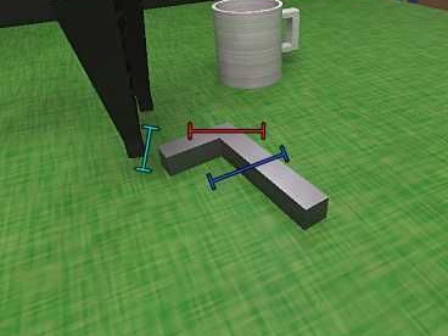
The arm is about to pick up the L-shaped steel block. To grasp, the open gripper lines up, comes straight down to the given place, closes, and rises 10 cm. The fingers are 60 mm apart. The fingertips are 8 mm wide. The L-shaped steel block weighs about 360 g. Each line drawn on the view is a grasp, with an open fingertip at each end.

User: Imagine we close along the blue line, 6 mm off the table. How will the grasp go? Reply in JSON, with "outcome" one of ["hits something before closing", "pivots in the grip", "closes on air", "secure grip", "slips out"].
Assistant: {"outcome": "secure grip"}
